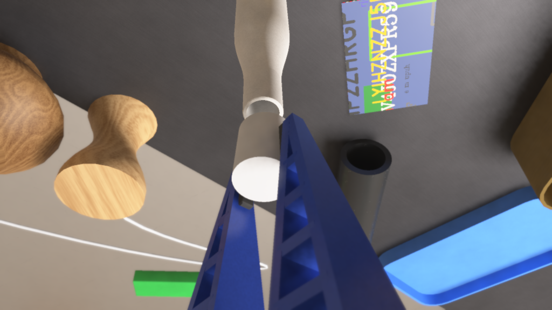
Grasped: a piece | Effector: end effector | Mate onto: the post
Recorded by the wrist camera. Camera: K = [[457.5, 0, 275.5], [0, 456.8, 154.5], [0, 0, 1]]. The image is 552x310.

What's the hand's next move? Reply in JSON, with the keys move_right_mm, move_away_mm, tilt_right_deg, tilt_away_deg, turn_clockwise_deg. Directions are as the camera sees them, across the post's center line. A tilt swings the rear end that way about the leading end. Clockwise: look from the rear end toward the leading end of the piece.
{"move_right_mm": -0.9, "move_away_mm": 0.8, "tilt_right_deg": 3, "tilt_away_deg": 6, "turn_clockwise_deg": 0}
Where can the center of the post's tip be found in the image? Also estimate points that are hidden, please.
(263, 113)
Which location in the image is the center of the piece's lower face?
(265, 133)
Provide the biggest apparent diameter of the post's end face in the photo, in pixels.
41 px
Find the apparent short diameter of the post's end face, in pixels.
31 px
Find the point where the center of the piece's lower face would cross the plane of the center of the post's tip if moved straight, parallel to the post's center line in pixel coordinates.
(265, 111)
